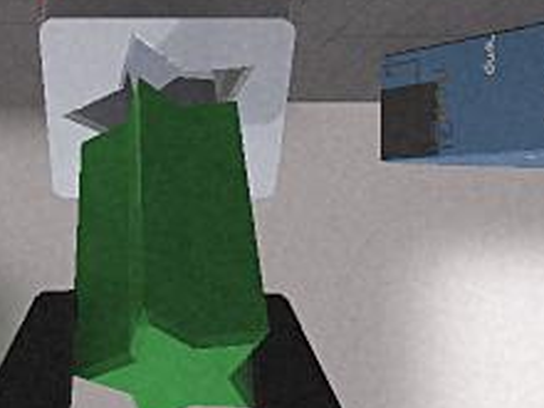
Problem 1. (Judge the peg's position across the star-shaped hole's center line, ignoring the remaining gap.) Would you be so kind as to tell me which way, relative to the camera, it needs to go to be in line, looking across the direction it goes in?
Toward the camera
